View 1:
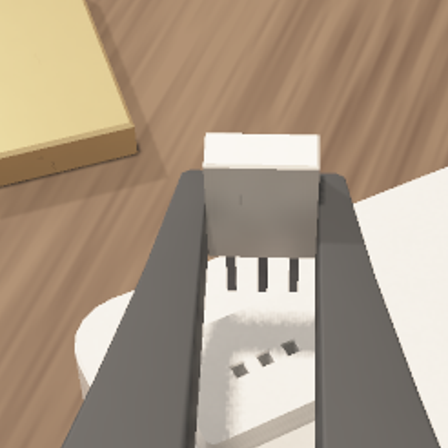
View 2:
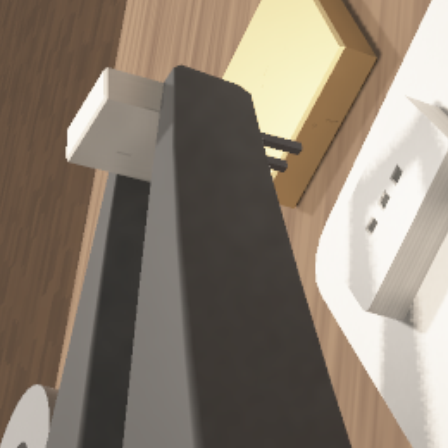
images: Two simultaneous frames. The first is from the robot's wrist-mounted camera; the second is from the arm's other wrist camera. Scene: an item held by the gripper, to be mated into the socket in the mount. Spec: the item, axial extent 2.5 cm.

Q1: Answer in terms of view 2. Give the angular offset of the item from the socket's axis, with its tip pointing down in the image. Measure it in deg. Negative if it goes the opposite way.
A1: -3
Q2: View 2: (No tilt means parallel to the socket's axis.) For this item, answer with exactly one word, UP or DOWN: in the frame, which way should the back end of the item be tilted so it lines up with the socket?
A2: UP
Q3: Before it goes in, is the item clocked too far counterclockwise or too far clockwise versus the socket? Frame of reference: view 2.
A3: clockwise
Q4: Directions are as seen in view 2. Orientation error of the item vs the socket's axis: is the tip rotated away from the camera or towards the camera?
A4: away
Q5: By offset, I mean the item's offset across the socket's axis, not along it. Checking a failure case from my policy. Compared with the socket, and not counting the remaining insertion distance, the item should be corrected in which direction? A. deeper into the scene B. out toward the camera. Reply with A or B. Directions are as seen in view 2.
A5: B
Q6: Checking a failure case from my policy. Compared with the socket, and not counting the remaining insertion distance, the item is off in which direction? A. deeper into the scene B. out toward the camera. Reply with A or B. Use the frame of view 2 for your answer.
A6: A
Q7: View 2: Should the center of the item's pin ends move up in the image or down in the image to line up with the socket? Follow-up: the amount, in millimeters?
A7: down, 0.3 mm
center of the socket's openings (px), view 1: (265, 358)
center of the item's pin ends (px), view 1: (262, 287)
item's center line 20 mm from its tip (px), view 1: (262, 179)
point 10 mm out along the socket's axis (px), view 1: (266, 310)
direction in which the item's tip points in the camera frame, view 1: [-0.01, 0.62, 0.78]
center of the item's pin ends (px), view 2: (285, 166)
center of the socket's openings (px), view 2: (384, 200)
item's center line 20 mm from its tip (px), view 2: (126, 125)
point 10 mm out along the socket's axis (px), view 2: (310, 177)
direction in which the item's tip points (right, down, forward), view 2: [0.90, 0.25, 0.36]
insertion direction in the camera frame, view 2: [0.90, 0.29, 0.33]
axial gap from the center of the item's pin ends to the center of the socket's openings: 13.1 mm
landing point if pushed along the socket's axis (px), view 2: (381, 196)
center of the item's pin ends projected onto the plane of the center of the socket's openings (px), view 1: (262, 352)
